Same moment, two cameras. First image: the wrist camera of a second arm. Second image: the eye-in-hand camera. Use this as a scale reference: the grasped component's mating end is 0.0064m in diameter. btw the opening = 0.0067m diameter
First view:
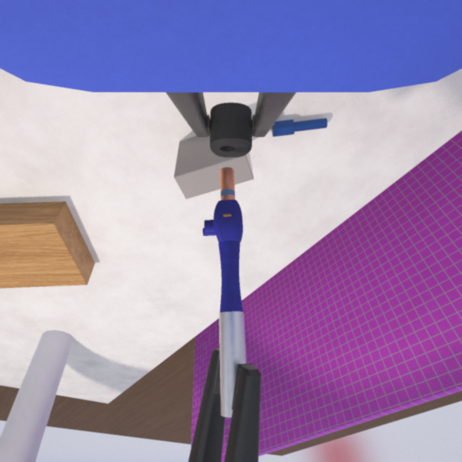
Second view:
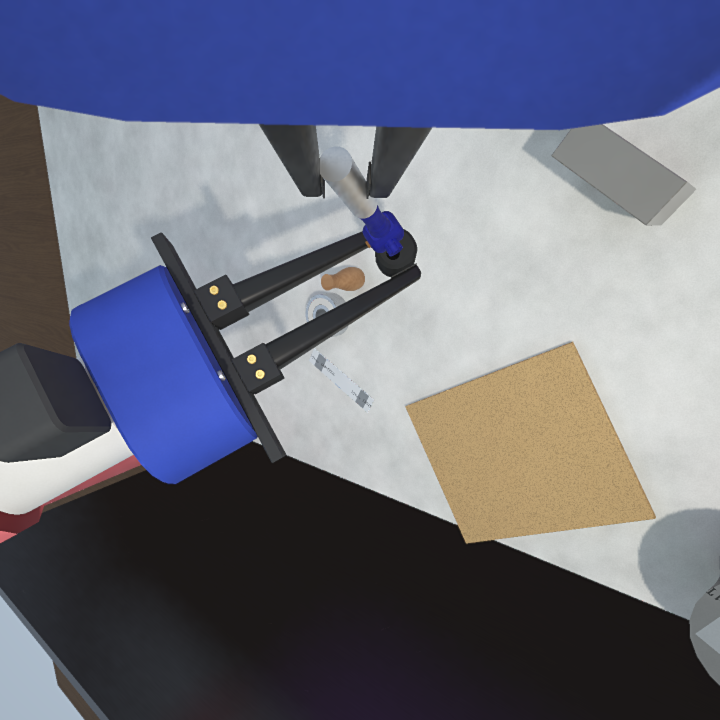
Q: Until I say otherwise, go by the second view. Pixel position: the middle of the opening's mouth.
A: (393, 253)

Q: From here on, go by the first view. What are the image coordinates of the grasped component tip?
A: (227, 170)

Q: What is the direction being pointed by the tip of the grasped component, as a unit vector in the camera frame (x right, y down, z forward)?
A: [-0.03, -0.95, 0.32]

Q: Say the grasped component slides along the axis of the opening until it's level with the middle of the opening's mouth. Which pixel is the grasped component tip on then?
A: (227, 148)

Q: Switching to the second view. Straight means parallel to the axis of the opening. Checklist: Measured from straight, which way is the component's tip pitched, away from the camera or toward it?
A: The tip is pitched 5° away from the camera.

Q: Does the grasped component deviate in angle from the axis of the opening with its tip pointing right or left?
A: Right

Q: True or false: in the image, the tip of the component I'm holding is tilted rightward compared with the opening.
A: True

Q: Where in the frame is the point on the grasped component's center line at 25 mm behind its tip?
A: (383, 232)

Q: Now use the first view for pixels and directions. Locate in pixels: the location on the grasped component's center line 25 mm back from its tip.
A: (228, 223)

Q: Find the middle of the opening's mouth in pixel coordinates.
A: (227, 148)

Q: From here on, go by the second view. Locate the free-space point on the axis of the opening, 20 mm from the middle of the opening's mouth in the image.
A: (394, 239)

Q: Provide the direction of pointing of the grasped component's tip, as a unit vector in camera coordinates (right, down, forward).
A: [0.23, 0.01, 0.97]

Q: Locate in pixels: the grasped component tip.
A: (393, 246)

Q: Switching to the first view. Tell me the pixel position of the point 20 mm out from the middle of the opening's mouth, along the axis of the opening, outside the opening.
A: (227, 192)

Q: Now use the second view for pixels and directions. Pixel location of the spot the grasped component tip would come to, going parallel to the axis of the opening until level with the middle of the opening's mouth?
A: (393, 253)

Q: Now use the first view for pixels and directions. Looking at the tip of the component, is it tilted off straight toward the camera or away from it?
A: Away

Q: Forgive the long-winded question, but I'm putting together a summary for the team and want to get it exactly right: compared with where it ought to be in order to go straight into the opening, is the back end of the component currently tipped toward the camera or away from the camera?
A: Toward
